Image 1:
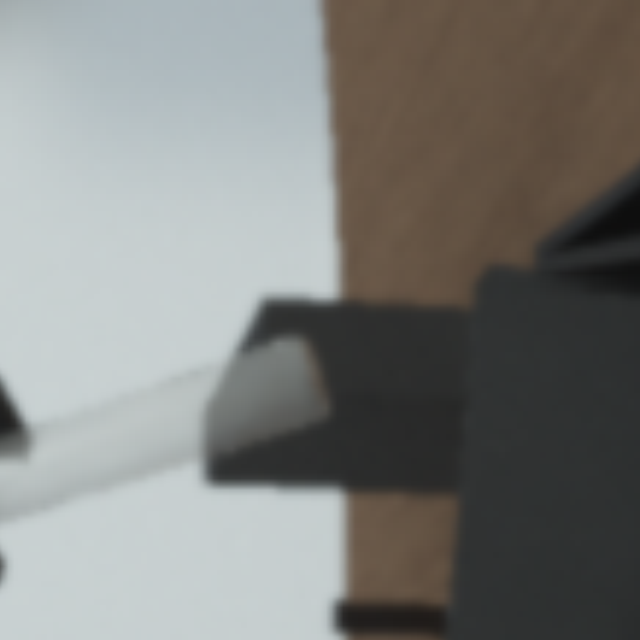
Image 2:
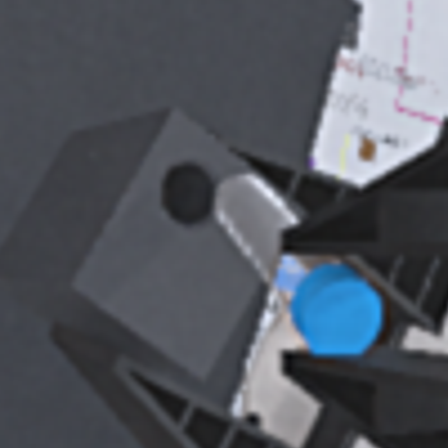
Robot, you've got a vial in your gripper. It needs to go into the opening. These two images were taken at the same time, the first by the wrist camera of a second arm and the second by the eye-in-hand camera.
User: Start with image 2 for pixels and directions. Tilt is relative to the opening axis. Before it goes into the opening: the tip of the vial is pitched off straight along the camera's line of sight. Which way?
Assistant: Away from the lens

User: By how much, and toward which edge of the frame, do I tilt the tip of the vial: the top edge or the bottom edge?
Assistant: 19° toward the bottom edge

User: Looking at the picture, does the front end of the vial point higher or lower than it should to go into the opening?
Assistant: higher
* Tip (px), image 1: (315, 374)
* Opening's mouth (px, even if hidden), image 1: (477, 376)
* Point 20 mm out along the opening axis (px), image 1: (273, 359)
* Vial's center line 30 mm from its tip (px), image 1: (35, 469)
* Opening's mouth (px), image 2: (190, 193)
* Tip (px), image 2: (239, 200)
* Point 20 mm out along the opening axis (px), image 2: (250, 188)
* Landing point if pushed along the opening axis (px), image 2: (193, 203)
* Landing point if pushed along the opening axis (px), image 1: (476, 388)

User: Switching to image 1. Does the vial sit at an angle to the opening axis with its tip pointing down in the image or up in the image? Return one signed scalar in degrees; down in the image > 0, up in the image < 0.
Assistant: -23

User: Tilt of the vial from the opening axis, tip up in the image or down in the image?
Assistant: Up

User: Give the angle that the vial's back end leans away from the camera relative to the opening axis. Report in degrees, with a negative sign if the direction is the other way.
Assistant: 0
